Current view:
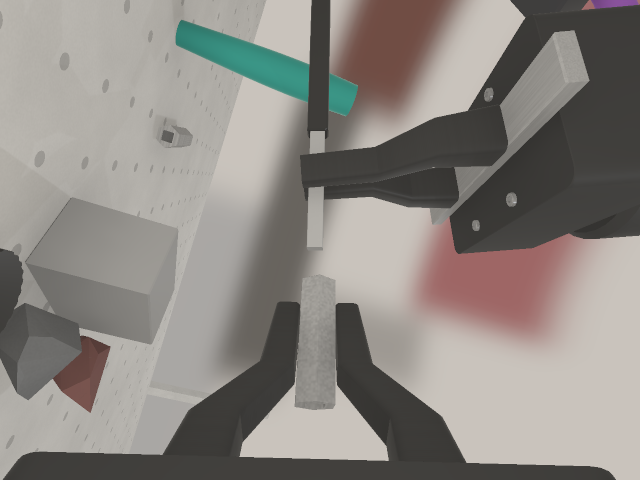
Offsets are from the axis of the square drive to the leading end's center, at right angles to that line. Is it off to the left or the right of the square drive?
right
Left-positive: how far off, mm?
-1.7 mm
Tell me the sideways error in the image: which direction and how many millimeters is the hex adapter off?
Right, 1.7 mm
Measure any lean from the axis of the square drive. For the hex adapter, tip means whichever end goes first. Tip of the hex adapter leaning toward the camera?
No
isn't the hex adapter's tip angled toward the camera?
no
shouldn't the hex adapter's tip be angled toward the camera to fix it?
yes
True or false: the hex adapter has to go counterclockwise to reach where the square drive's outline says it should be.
True.
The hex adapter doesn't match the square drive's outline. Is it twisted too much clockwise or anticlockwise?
clockwise
